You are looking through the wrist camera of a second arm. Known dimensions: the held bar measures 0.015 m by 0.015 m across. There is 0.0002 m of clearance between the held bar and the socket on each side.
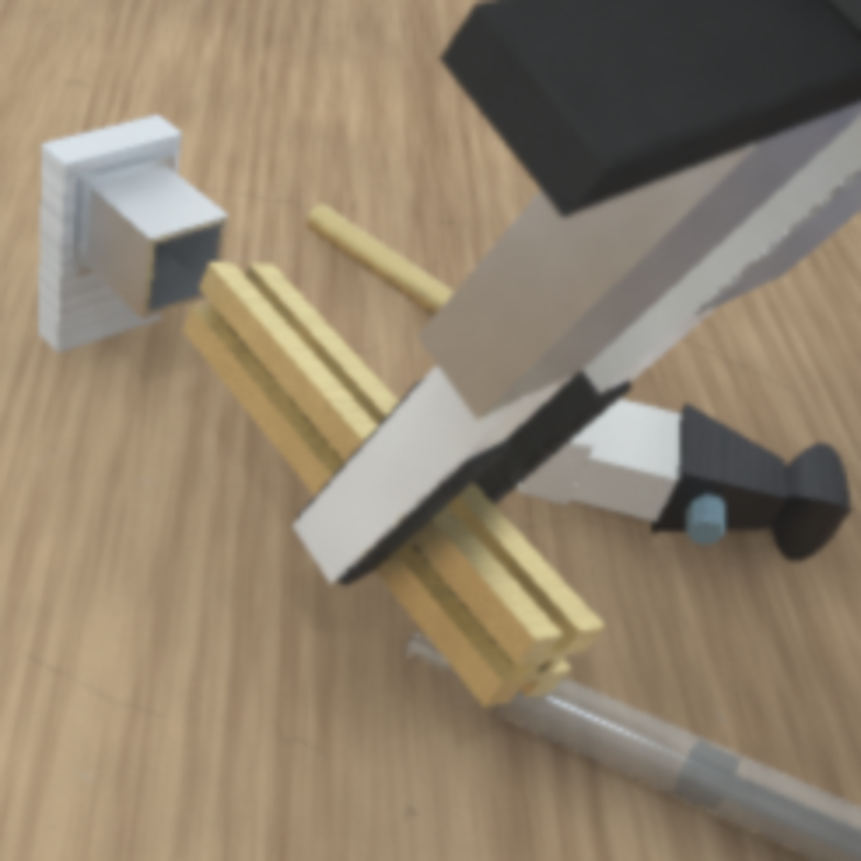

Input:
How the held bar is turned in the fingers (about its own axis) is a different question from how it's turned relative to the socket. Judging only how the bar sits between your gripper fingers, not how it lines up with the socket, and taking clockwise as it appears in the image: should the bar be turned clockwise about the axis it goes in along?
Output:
No
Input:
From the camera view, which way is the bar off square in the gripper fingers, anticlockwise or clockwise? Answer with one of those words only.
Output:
clockwise
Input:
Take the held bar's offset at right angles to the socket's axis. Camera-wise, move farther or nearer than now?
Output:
Nearer
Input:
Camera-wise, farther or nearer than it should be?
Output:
Farther
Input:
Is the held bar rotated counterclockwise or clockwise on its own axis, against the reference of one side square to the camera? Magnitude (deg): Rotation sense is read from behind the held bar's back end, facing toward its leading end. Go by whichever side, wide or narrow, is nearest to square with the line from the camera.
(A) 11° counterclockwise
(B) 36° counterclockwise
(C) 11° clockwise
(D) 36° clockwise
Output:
B
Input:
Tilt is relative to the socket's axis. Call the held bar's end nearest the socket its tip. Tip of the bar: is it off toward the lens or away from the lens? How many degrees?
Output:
Away from the lens, 3°
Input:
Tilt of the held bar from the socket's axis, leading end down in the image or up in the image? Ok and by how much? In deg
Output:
6° up
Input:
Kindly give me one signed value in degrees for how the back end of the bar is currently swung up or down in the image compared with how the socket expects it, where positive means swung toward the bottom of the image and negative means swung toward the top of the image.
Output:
+6°
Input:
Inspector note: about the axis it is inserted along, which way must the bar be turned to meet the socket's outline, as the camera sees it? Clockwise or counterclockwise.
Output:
counterclockwise
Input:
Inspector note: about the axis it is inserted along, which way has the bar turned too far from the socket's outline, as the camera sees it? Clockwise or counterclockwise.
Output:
clockwise
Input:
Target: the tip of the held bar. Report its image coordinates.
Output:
(227, 297)
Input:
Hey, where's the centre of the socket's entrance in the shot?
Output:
(184, 268)
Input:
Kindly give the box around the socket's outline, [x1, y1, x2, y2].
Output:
[148, 222, 222, 312]
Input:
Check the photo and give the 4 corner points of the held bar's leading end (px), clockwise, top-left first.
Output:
(209, 262), (272, 264), (243, 329), (182, 330)
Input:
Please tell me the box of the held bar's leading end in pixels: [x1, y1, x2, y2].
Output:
[182, 262, 272, 330]
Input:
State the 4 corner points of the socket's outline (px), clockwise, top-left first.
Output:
(155, 242), (222, 222), (212, 291), (148, 312)
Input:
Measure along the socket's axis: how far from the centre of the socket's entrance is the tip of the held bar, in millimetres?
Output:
8.2 mm
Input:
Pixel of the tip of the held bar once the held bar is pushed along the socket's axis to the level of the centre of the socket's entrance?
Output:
(202, 276)
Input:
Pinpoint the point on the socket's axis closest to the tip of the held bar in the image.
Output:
(209, 289)
